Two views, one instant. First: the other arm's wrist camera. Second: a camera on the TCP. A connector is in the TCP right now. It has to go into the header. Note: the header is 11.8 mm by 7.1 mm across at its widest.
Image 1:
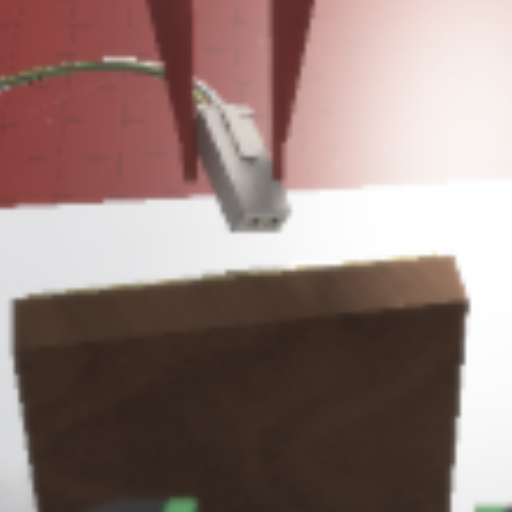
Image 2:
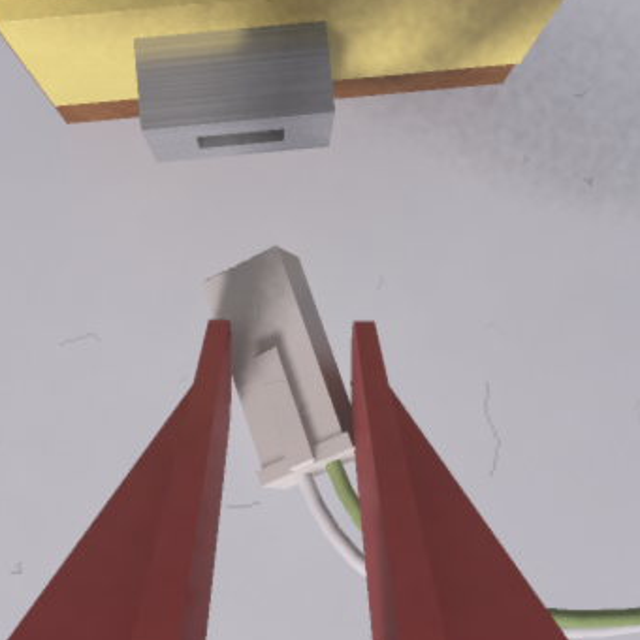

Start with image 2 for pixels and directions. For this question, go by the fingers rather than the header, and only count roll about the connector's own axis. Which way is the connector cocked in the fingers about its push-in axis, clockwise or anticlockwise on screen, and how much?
anticlockwise, 26.1°

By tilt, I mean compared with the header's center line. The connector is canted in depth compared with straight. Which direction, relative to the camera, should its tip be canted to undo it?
Toward the camera

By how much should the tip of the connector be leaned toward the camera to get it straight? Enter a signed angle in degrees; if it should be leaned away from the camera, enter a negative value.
14.7°

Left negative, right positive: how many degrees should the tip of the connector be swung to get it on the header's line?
12.5°

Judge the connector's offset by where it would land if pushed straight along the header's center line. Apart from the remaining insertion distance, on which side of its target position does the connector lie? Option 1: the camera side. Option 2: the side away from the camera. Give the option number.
1

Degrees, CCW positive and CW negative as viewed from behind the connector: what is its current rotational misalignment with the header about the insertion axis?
23.4°
